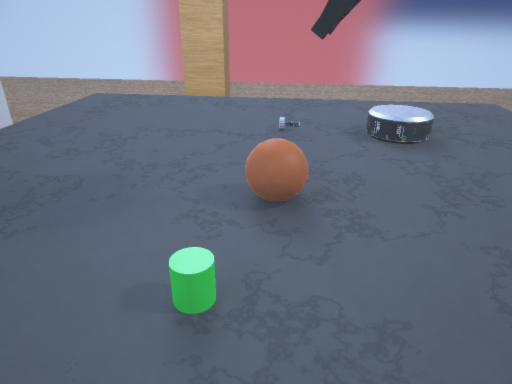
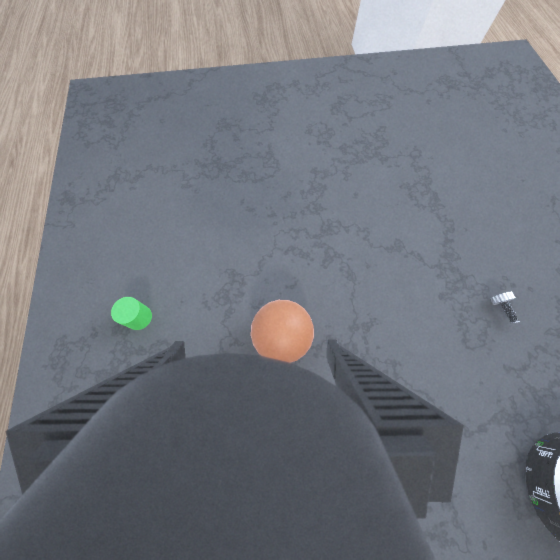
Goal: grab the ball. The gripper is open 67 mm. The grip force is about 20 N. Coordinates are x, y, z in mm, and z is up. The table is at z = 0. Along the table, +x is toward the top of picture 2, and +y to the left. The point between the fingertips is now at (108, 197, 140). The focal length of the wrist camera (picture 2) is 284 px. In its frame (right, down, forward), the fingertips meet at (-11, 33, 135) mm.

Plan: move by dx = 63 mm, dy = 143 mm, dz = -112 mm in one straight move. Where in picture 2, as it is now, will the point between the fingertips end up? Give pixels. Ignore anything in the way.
(110, 296)

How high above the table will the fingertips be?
28 mm

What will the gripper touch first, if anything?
Nothing

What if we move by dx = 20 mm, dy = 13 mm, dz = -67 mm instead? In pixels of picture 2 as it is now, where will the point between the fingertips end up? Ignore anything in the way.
(245, 334)

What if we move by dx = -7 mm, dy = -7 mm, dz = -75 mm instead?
(272, 373)

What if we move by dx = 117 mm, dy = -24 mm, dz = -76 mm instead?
(293, 225)

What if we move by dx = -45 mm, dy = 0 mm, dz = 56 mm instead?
(233, 510)

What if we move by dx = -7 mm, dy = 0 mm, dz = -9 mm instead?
(257, 365)

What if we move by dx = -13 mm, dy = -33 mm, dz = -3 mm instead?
(325, 378)

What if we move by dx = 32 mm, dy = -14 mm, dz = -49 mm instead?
(282, 312)
